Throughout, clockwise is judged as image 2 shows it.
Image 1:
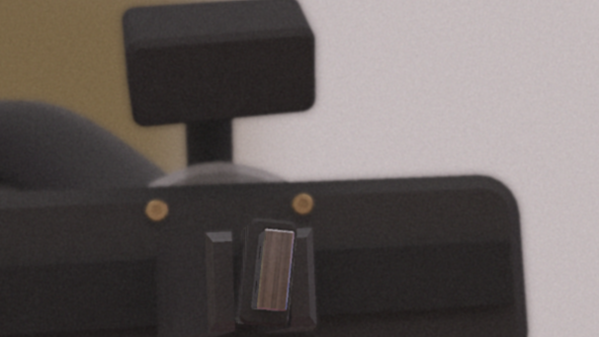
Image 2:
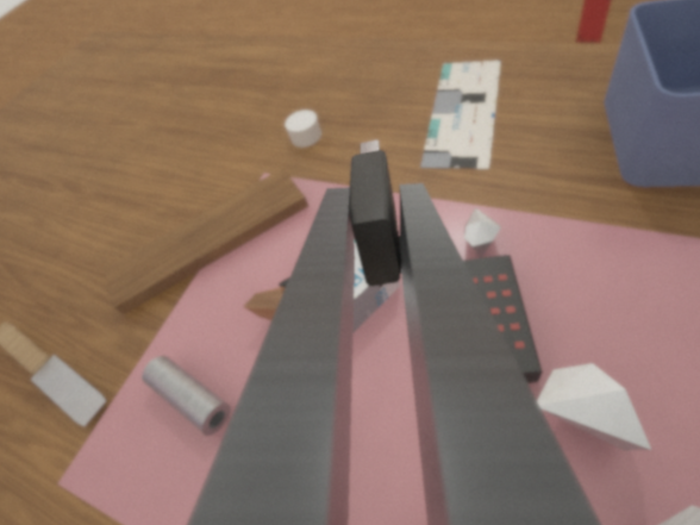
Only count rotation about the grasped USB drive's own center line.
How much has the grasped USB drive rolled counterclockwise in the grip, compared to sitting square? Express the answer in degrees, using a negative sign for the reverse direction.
+8

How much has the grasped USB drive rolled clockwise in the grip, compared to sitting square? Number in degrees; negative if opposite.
-8
